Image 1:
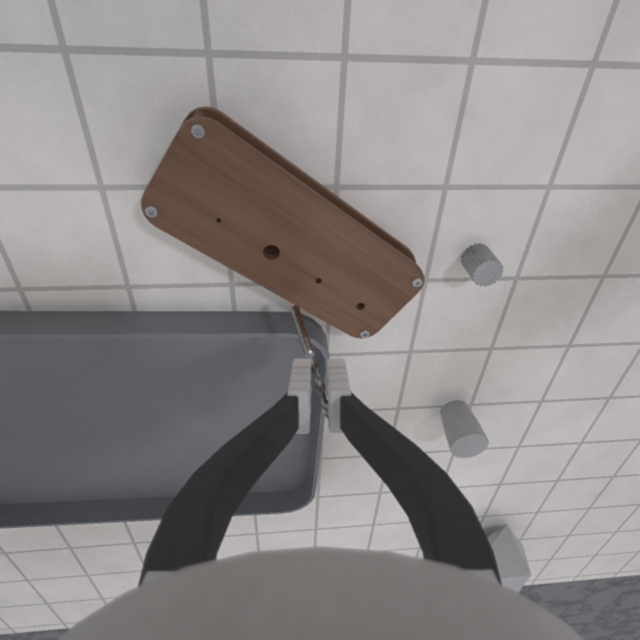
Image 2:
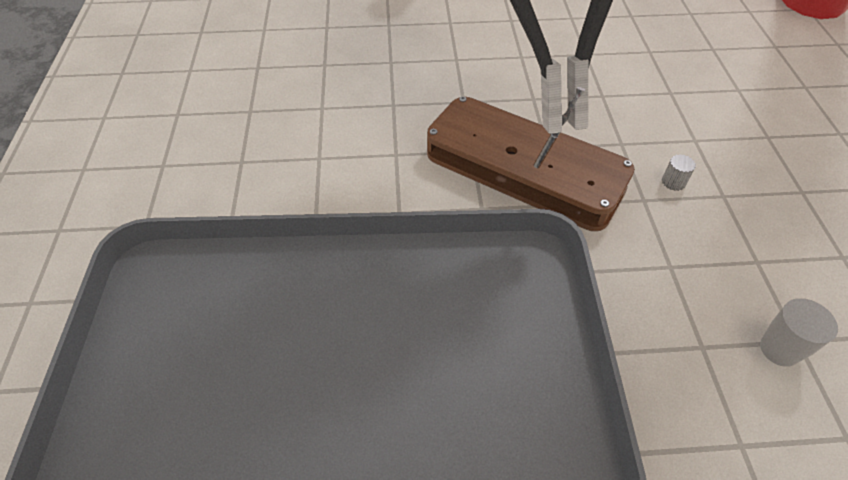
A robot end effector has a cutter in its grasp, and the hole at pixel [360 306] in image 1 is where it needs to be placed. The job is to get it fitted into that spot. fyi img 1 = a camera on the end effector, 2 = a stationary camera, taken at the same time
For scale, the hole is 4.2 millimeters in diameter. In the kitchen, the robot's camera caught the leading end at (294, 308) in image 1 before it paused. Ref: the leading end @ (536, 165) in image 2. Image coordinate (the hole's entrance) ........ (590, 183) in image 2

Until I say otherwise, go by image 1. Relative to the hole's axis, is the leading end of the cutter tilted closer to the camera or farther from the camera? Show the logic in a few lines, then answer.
If it were straight, the cutter would be seen about 36° from end-on
It's seen about 46° from end-on
Its rear end leans 46 - 36 = 10° farther from the camera, so its leading end points closer to the camera
Final answer: Closer
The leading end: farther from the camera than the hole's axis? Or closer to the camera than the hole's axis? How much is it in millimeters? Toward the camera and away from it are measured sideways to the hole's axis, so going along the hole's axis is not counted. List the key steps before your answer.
Image 1: leading end at (294, 308), hole at (360, 306)
Image 2: leading end at (536, 165), hole at (590, 183)
Let g be the gap along the axis, d the offset away from image 1's camera, and s the offset to the right in image 1
s ≈ -28.9 mm
In image 1 it looks -7.1 mm out along the axis: 0.61 g + 0.79 d + 0.09 s = -7.1
In image 2 it looks 0.9 mm out along the axis: 0.71 g - 0.55 d + 0.43 s = 0.9
Solving: g = 9.0 mm, d = -12.6 mm
Final answer: Closer, 12.6 mm
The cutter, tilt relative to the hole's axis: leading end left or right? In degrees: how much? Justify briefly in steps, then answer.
Leading end at (294, 308)
50 mm back along its center line: (326, 404)
If it were straight, that would be at (302, 394)
The difference has a component of 20.1 px right
At about 2.87 px/mm, that's 20.1 / 2.87 = 7.0 mm
Its rear end leans asin(7.0 / 50) = 8° that way, so its leading end points left
Final answer: Left, 8°
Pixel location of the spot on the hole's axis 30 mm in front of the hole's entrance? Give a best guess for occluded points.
(372, 349)
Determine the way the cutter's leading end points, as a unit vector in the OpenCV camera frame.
[-0.26, -0.70, 0.66]
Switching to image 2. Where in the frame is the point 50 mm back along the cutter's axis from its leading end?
(572, 103)
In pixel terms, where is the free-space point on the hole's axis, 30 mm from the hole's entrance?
(604, 143)
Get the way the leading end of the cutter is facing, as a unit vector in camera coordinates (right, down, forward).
[-0.18, 0.49, 0.85]
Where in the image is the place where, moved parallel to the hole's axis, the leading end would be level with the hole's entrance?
(534, 177)
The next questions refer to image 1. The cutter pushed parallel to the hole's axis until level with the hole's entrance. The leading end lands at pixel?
(293, 296)
